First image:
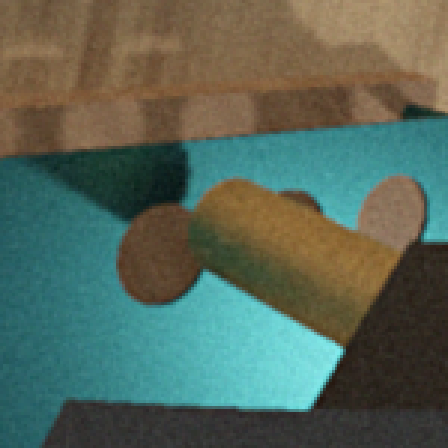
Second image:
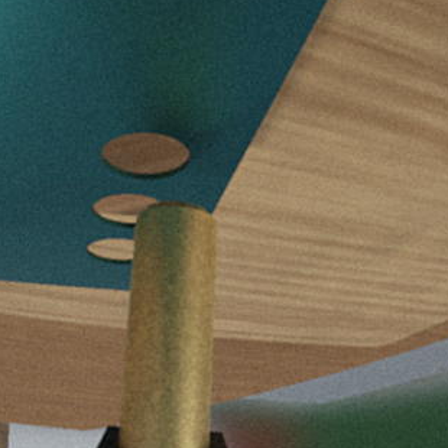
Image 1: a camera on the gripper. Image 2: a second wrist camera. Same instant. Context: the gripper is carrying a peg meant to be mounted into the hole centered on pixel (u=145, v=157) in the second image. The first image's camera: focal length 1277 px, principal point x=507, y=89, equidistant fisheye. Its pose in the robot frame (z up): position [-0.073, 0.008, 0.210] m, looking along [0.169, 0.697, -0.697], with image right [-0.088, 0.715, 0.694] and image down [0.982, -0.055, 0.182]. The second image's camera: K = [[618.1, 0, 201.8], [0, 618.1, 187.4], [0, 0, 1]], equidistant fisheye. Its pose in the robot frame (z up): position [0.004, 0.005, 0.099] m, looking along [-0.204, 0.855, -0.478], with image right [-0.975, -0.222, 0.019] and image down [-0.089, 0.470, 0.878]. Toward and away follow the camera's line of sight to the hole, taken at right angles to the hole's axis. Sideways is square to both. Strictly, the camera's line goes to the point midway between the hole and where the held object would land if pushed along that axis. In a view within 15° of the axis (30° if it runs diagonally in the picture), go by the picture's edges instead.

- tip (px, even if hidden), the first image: x=222, y=222
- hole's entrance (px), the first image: x=163, y=255
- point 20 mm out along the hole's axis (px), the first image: x=229, y=294
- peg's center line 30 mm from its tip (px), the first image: x=344, y=286
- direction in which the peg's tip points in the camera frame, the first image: [-0.73, -0.23, 0.65]
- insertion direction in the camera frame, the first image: [-0.69, -0.18, 0.70]
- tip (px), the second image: x=177, y=213
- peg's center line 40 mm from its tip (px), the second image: x=165, y=421
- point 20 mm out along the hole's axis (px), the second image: x=142, y=254
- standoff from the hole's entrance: 8.5 mm
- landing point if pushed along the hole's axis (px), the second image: x=177, y=175
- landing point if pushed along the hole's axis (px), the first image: x=194, y=208
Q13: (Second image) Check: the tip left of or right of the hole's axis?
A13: right
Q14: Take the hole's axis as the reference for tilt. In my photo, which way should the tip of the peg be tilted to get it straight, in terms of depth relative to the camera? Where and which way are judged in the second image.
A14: Away from the camera
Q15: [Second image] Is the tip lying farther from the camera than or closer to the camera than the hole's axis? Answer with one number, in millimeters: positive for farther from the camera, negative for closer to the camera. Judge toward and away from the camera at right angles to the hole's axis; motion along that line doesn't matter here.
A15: 6.7
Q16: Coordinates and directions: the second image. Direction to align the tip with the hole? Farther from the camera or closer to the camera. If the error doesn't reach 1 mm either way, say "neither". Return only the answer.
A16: closer
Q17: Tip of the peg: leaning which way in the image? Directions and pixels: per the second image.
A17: Right
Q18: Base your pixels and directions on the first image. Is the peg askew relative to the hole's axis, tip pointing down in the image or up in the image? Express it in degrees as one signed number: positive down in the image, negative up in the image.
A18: -1
